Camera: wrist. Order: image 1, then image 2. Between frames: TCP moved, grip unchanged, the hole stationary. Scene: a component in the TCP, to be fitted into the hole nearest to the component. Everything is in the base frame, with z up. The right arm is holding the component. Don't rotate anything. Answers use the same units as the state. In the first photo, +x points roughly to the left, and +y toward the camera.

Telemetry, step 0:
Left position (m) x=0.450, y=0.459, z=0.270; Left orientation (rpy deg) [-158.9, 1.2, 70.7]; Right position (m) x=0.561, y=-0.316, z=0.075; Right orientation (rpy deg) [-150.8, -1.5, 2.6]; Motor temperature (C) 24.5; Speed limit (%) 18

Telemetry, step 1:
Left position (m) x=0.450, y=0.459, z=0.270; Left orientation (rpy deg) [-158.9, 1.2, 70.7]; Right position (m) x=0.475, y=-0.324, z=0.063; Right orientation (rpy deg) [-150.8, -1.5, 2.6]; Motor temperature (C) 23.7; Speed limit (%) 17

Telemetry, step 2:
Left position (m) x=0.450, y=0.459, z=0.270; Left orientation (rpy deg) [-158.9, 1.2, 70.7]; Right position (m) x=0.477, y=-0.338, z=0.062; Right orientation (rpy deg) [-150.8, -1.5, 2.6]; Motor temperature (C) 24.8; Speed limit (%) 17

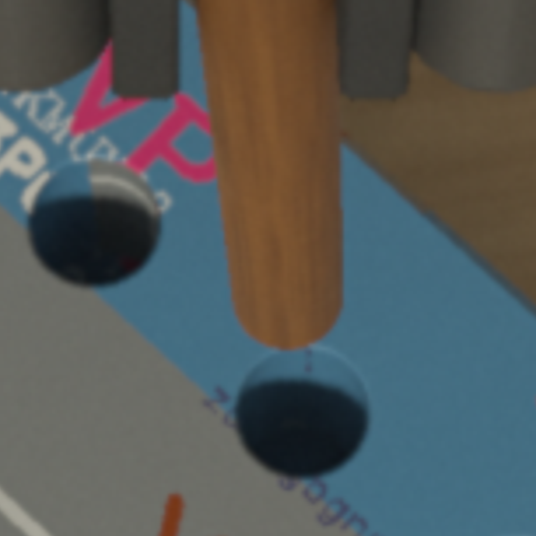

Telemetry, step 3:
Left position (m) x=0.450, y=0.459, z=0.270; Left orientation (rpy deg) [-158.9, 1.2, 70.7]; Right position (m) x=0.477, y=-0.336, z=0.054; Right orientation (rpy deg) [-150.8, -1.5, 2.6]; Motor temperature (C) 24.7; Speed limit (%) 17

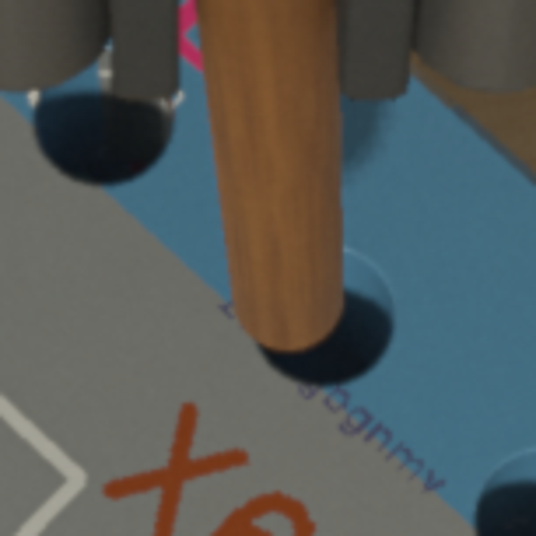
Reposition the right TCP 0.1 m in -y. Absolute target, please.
x=0.477, y=-0.436, z=0.054
